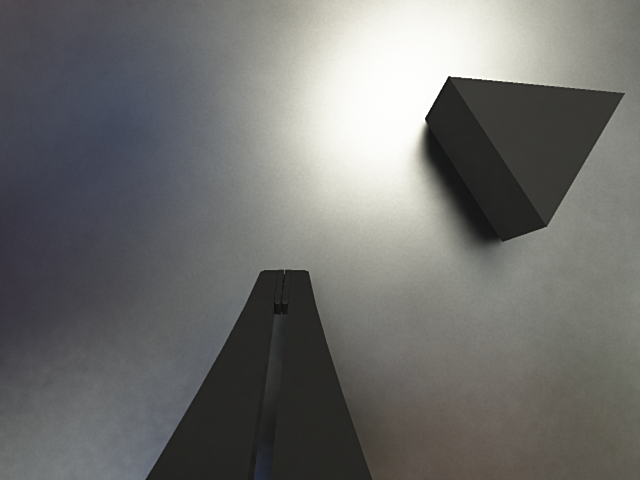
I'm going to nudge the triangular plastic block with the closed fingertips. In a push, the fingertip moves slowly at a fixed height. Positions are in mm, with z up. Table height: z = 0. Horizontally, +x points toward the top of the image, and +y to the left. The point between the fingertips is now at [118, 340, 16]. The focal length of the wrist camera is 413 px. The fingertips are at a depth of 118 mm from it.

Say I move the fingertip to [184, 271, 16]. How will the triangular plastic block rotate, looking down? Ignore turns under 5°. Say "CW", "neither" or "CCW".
CW

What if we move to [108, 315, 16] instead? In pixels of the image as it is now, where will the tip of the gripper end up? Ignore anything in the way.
[374, 309]
